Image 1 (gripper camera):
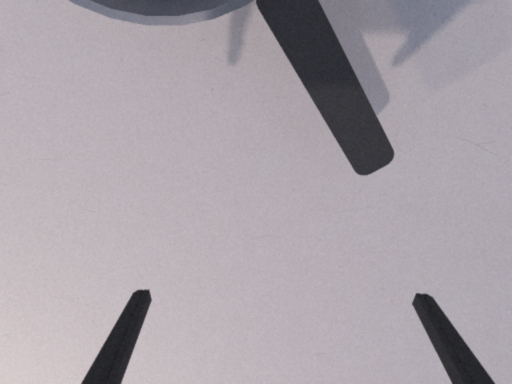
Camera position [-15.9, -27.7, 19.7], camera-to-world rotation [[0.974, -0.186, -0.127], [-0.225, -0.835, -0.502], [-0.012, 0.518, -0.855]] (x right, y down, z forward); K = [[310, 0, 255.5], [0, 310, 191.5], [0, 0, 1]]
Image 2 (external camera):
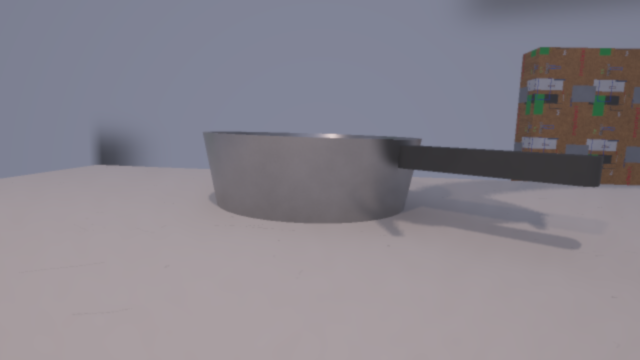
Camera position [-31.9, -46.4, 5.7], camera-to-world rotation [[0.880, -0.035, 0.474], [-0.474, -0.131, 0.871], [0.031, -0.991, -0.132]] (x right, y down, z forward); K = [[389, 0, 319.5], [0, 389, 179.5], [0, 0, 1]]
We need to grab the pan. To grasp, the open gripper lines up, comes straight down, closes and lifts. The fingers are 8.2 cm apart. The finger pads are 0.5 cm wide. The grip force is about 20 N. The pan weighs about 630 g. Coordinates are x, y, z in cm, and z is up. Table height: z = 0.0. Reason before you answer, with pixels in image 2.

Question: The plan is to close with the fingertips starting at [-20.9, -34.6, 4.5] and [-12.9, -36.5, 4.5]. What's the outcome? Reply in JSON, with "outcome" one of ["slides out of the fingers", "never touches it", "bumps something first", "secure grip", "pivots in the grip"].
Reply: Open fingertips: [419, 161] and [580, 162]
Their height above the table: 4.5 cm
Way in: a finger hits the pan at [582, 157].
Answer: {"outcome": "bumps something first"}
